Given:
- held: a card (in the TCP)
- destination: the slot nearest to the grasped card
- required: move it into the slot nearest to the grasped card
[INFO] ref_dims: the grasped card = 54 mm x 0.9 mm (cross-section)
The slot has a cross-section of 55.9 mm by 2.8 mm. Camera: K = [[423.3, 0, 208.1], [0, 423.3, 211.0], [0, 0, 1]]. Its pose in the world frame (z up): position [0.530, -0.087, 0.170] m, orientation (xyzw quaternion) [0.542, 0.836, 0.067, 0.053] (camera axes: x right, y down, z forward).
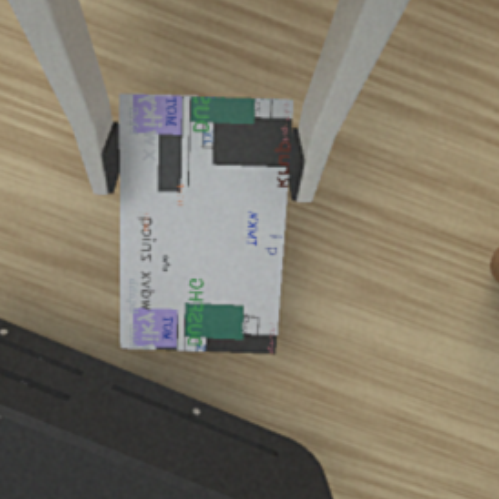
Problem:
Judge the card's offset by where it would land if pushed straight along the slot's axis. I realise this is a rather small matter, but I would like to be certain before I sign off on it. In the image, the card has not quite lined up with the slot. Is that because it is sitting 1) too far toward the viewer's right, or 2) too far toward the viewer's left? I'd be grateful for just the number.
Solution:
2
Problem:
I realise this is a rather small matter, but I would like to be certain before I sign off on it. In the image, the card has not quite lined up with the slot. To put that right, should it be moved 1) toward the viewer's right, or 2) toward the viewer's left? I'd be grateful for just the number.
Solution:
1
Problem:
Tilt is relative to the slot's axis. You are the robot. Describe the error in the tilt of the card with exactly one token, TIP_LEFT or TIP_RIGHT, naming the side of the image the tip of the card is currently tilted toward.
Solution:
TIP_RIGHT
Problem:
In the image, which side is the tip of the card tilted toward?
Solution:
Right
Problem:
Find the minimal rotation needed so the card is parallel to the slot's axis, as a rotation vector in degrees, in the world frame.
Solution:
[0, -1, -22]
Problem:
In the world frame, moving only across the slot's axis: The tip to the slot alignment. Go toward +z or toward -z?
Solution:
+z
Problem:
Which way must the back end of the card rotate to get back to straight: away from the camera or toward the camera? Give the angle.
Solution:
Away from the camera, 6°
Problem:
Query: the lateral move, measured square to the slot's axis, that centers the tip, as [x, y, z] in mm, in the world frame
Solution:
[0.0, 5.2, 19.1]
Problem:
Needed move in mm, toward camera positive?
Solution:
18 mm
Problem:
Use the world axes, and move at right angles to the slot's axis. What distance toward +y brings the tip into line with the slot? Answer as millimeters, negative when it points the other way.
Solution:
+5
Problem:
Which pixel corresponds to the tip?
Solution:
(198, 351)
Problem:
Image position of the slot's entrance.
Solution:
(195, 420)
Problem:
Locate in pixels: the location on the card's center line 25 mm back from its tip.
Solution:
(200, 282)
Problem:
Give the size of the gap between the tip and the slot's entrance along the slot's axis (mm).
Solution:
12 mm
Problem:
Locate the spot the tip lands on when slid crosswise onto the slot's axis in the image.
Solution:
(211, 388)
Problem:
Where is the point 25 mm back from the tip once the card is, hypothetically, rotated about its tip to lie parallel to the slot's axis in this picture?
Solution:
(227, 288)
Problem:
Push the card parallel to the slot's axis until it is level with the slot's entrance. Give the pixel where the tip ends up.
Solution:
(184, 379)
